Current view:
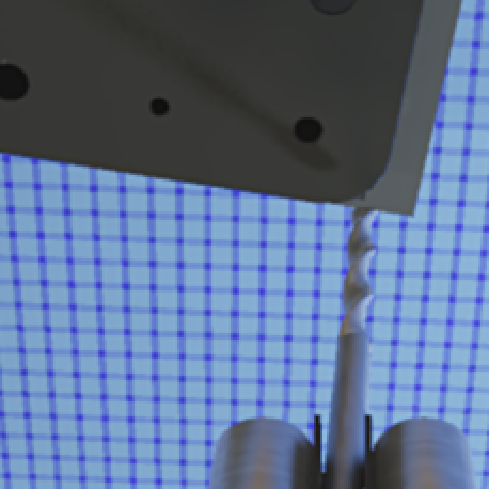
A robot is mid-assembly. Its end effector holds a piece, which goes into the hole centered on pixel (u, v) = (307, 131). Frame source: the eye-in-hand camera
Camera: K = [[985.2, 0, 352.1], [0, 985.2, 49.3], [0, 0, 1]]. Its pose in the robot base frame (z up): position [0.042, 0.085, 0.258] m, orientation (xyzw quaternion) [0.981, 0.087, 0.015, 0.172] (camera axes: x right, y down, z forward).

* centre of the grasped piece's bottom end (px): (364, 212)
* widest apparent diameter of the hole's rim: 29 px
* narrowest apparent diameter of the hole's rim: 26 px
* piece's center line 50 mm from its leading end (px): (351, 381)
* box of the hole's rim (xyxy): [293, 117, 322, 144]
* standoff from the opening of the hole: 7.1 mm
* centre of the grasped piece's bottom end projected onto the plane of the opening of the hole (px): (364, 195)
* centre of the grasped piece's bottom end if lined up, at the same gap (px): (306, 146)
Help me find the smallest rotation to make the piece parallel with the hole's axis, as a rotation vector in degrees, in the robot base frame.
[-2, 3, 0]
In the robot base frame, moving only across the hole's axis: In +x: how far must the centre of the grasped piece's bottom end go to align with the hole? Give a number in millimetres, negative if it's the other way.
-13.7
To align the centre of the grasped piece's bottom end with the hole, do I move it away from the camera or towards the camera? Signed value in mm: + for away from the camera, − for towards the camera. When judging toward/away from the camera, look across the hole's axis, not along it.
-14.0
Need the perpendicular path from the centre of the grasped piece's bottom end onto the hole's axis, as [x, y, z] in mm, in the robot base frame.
[-13.7, 12.2, 0.0]
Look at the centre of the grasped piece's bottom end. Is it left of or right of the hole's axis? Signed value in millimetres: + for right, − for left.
11.9
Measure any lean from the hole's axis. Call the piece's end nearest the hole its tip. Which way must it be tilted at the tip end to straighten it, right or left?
left
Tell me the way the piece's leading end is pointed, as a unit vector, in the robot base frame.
[0.05, 0.03, -1.00]
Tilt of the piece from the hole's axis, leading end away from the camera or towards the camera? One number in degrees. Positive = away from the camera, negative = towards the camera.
-1
